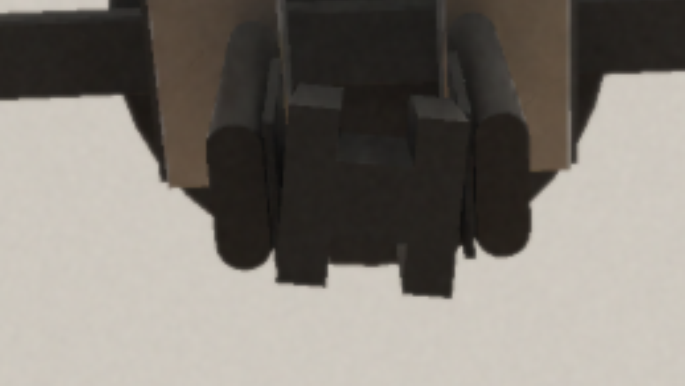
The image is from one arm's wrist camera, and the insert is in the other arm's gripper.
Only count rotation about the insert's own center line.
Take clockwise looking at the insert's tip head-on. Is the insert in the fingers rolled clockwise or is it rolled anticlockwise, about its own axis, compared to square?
clockwise
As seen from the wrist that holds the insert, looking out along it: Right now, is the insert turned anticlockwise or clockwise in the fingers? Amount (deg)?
anticlockwise, 8°
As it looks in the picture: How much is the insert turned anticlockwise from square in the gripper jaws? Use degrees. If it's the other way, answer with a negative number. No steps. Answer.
-8
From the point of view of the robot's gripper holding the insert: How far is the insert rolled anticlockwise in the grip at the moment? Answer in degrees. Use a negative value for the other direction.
8
